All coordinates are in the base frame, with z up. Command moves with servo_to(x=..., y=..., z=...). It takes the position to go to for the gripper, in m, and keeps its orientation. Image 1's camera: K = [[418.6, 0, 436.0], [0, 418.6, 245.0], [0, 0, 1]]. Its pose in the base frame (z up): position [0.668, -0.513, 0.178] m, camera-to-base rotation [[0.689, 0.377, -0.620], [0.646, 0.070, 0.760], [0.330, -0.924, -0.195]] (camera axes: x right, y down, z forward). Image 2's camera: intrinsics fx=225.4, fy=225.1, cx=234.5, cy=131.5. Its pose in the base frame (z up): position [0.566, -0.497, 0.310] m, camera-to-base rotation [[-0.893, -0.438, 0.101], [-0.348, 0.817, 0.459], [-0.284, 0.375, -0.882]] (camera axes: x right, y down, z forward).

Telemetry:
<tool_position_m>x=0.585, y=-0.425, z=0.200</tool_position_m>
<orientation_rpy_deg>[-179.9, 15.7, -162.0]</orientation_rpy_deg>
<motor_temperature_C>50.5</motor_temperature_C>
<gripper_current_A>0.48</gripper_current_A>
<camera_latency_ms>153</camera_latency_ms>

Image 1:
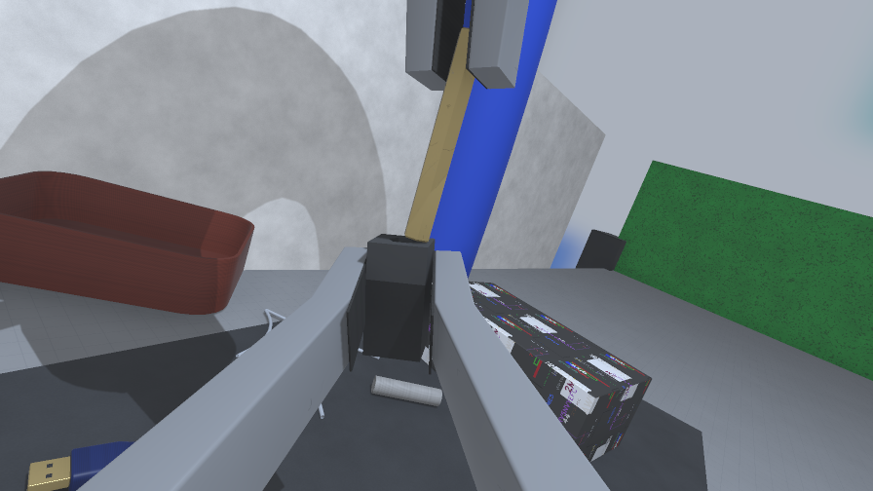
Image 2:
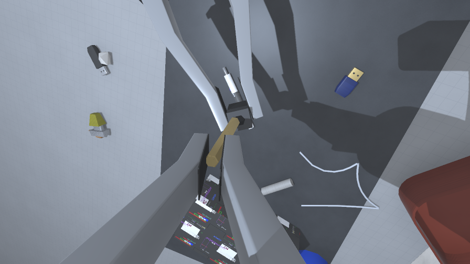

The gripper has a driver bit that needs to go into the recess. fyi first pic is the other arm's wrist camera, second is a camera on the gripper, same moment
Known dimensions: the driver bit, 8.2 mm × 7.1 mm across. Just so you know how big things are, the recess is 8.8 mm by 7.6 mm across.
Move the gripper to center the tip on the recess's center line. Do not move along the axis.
servo_to(x=0.582, y=-0.427, z=0.199)
